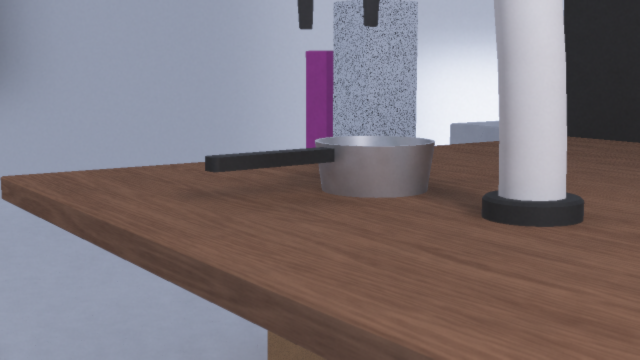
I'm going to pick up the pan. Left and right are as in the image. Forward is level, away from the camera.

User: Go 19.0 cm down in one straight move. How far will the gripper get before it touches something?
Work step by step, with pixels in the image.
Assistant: Path of the gripper's tip: (337, 28) to (336, 193)
Height above the table: 17.9 cm to -1.1 cm
After 17.5 cm, a finger hits the pan at (363, 185).
Answer: About 17.5 cm
